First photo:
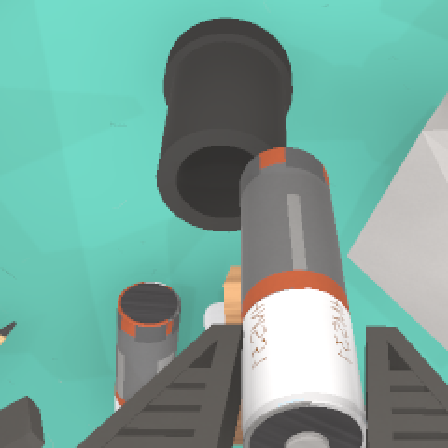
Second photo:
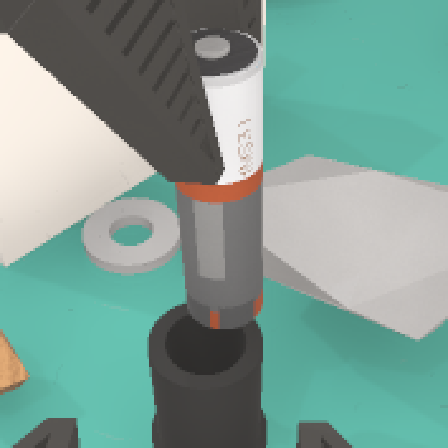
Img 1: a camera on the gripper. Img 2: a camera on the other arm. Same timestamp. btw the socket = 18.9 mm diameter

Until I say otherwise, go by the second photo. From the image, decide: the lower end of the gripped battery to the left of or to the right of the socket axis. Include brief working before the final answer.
Tip at [224, 302], socket at [205, 342]
Gap along the axis ≈ 0.5 mm
Pushed straight in, it lands at [224, 303]
Its miss has a component of 20.5 px right
Scale that way ≈ 4.23 px/mm
Offset = 20.5 / 4.23 = 4.8 mm
=> right
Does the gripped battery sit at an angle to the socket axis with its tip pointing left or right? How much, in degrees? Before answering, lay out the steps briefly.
Tip at [224, 302]
50 mm back along its center line: [215, 122]
If it were straight, that would be at [222, 128]
The difference has a component of 6.1 px left
At about 5.16 px/mm, that's 6.1 / 5.16 = 1.2 mm
Its back end leans asin(1.2 / 50) = 1° that way, so its tip points right
=> 1° right
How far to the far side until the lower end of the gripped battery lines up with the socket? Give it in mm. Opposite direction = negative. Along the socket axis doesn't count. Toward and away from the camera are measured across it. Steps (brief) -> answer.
The second photo: tip at [224, 302], socket at [205, 342]
The first photo: tip at [284, 183], socket at [222, 182]
Let g be the gap along the axis, d the offset away from the second photo's camera, and s the offset to the right in the second photo
s ≈ 4.8 mm
In the second photo it looks 9.4 mm out along the axis: 0.63 g + 0.78 d - 0.02 s = 9.4
In the first photo it looks -0.8 mm out along the axis: 0.61 g - 0.38 d + 0.69 s = -0.8
Solving: g = 0.6 mm, d = 11.7 mm
=> -11.7
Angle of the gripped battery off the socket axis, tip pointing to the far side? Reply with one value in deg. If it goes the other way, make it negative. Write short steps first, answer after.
Tip at [224, 302]
50 mm back along its center line: [215, 122]
If it were straight, that would be at [222, 128]
The difference has a component of 6.3 px to the far side
At about 3.08 px/mm, that's 6.3 / 3.08 = 2.0 mm
Its back end leans asin(2.0 / 50) = 2° that way, so its tip points to the near side
=> -2
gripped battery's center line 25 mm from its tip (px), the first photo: [291, 262]
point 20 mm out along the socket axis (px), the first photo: [218, 247]
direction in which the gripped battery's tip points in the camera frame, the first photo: [-0.12, -0.62, 0.78]
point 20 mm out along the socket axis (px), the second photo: [202, 282]
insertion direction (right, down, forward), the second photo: [-0.01, 0.65, 0.76]
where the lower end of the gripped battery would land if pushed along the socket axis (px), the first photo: [284, 181]
